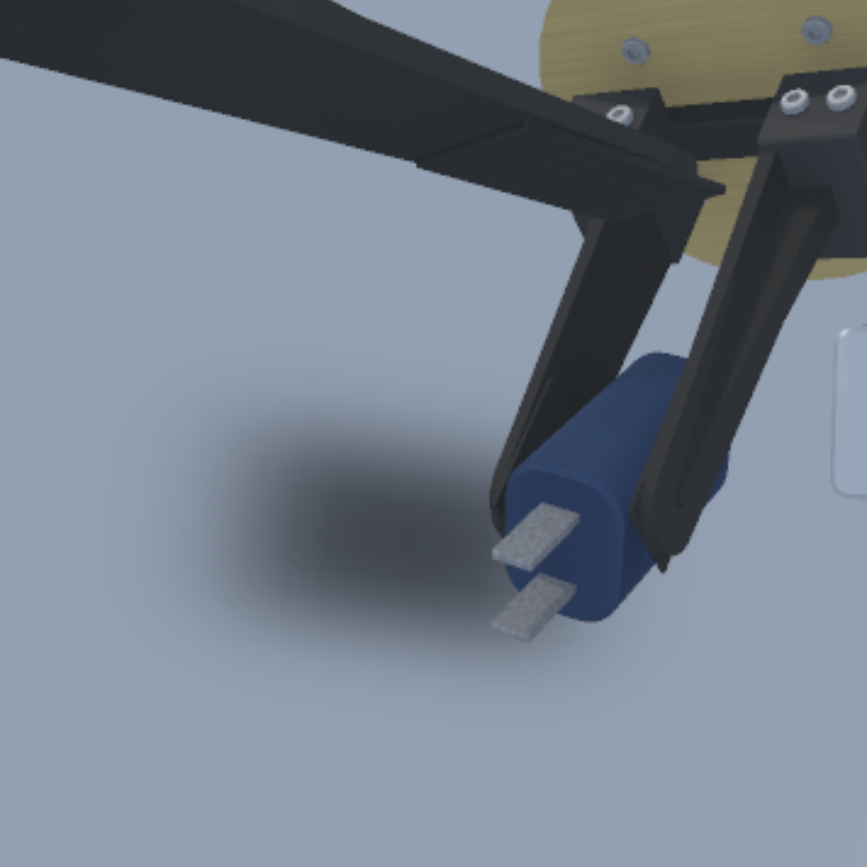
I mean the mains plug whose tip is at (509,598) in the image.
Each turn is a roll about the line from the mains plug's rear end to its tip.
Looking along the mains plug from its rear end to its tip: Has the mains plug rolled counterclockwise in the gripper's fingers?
Yes
